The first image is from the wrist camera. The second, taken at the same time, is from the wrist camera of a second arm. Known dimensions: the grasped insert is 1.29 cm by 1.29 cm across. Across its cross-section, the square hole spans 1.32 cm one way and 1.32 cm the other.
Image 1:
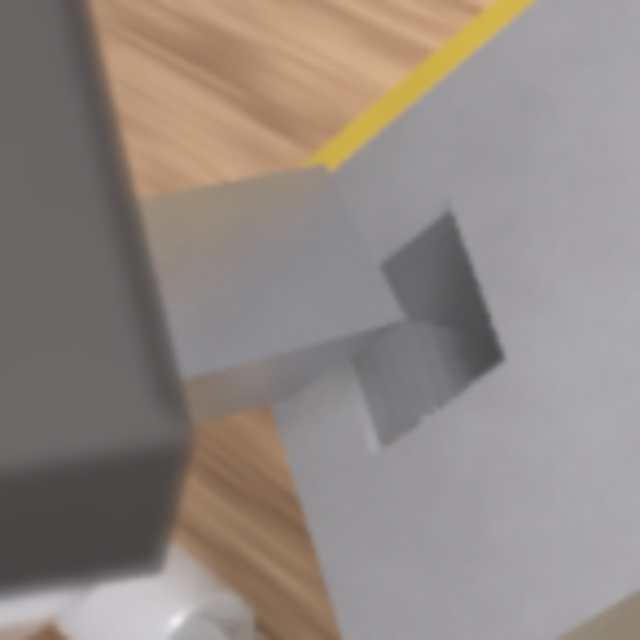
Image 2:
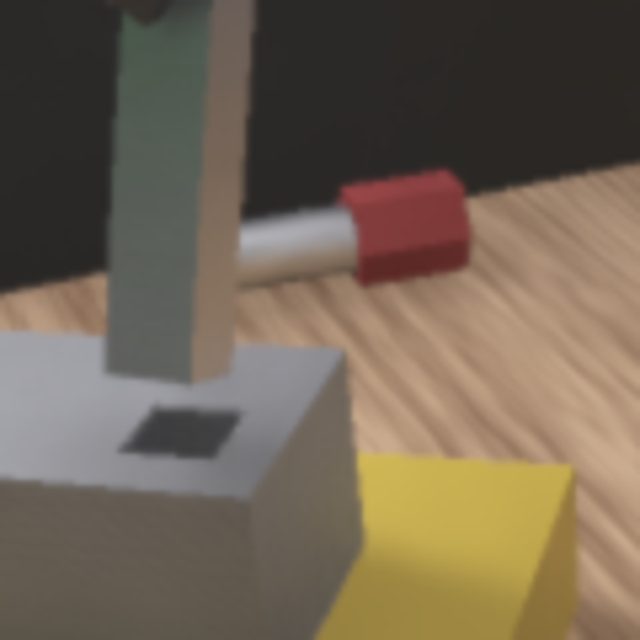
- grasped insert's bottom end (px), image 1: (308, 282)
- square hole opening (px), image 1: (409, 328)
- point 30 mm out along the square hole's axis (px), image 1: (108, 261)
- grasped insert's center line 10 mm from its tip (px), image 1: (222, 303)
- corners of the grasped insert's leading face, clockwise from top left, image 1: (213, 248), (327, 162), (409, 319), (289, 398)
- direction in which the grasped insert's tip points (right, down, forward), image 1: [0.72, -0.18, 0.67]
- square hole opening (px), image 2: (183, 431)
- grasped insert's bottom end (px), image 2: (168, 374)
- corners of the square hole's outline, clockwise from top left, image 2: (157, 405), (244, 411), (211, 457), (121, 450)
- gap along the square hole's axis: 0.98 cm
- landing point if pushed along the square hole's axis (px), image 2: (178, 439)
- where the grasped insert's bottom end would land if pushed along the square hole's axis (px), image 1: (399, 303)

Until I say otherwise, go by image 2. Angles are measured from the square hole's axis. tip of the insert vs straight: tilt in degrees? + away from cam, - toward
-16°

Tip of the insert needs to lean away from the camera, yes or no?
Yes

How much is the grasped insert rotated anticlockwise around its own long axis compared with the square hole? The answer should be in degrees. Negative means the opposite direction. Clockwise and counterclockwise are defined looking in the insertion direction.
-4

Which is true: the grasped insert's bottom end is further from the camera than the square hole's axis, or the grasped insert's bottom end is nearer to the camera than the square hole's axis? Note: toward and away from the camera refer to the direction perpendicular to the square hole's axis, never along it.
nearer

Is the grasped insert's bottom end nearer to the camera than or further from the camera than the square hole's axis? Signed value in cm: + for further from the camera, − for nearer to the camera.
-0.21

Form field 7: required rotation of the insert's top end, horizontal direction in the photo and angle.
Left, 11°

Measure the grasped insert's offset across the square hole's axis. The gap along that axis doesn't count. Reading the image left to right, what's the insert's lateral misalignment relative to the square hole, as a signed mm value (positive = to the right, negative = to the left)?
-0.9 mm

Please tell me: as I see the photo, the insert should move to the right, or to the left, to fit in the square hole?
To the right

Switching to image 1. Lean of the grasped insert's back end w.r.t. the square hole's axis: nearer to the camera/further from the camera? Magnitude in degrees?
11° nearer
